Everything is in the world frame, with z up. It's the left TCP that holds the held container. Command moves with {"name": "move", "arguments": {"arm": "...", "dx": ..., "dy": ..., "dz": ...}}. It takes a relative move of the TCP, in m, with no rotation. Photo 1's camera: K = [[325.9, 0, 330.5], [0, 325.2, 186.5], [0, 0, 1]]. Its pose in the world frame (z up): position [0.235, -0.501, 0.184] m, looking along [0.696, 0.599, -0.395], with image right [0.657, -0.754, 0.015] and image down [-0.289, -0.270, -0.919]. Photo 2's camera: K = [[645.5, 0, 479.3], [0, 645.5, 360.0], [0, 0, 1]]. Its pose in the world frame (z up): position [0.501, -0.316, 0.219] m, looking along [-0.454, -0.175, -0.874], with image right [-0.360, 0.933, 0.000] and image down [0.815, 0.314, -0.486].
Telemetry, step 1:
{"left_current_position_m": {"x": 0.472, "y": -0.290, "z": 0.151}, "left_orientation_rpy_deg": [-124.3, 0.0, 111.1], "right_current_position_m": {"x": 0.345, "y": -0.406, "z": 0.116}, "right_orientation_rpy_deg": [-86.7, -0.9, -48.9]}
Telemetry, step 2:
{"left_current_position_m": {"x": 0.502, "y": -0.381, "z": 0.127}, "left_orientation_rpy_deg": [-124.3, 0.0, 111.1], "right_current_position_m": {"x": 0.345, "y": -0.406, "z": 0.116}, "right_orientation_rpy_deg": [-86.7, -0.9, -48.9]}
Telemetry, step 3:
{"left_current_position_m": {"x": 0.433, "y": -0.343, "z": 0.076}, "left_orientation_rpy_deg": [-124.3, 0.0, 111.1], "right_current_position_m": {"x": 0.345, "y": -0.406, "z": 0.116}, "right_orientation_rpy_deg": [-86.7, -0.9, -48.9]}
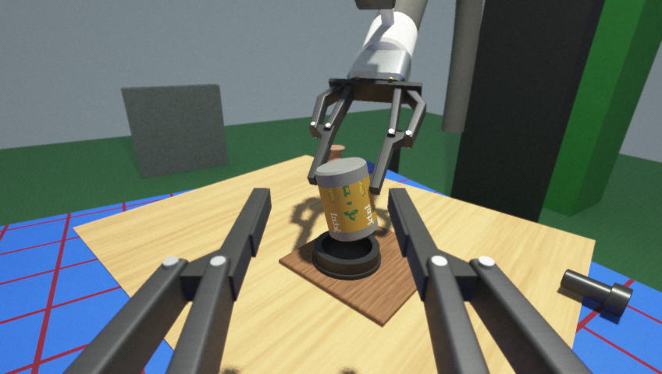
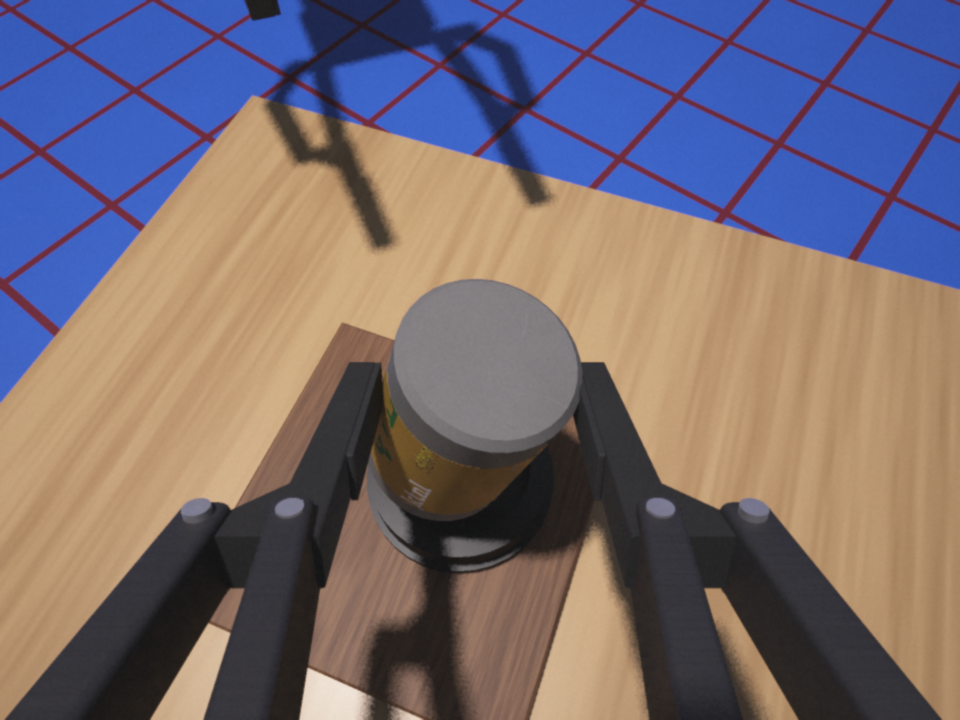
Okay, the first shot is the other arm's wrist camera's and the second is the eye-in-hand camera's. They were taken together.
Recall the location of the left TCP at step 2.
{"x": 0.502, "y": -0.381, "z": 0.127}
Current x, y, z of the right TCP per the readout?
{"x": 0.345, "y": -0.406, "z": 0.116}
